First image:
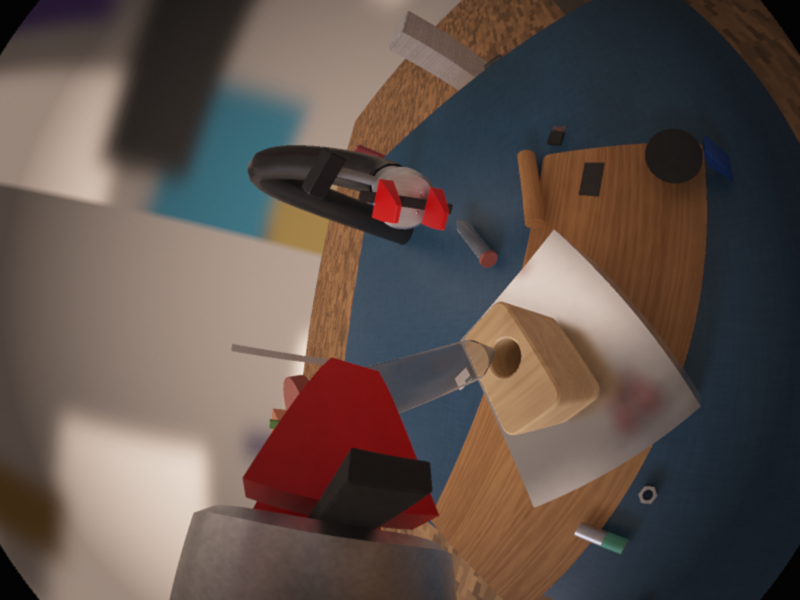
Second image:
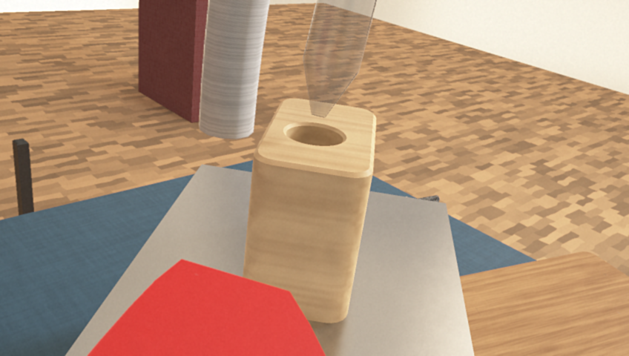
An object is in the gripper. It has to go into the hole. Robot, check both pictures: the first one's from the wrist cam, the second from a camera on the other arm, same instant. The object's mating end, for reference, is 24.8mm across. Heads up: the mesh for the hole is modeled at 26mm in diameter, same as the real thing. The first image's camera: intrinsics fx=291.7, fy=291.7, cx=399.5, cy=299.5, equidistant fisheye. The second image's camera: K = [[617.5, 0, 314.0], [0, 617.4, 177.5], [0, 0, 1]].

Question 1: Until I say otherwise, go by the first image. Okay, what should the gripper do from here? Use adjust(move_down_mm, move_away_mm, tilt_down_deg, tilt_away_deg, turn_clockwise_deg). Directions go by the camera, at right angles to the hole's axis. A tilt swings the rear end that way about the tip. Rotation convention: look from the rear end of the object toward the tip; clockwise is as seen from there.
adjust(2.5, -3.1, -16, 8, 0)
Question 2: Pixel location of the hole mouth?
[504, 357]
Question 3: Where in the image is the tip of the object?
[492, 352]
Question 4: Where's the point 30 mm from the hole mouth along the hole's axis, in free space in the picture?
[473, 354]
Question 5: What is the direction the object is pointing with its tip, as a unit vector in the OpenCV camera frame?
[0.78, -0.08, 0.63]
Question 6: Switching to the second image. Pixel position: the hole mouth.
[315, 133]
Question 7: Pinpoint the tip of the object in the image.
[318, 116]
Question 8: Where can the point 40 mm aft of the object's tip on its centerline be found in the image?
[340, 24]
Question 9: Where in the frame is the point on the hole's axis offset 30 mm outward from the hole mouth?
[323, 68]
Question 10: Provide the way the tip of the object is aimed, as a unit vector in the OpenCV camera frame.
[-0.24, 0.96, 0.14]
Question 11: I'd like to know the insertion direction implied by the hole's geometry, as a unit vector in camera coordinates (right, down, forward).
[-0.12, 0.90, 0.42]
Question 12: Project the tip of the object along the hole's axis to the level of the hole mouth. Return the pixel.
[315, 136]
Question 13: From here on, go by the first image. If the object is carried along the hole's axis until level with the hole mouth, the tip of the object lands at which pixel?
[501, 353]
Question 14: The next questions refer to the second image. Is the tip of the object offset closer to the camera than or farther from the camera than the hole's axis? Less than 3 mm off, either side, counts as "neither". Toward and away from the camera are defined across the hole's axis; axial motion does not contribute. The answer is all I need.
Closer
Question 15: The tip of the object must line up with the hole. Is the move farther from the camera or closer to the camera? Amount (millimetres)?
Farther, 4 mm
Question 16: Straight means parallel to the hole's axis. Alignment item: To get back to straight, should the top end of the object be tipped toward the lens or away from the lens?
The top end should be tipped 17° toward the lens.
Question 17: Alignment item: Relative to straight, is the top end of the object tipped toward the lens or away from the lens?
The top end is tipped 17° away from the lens.
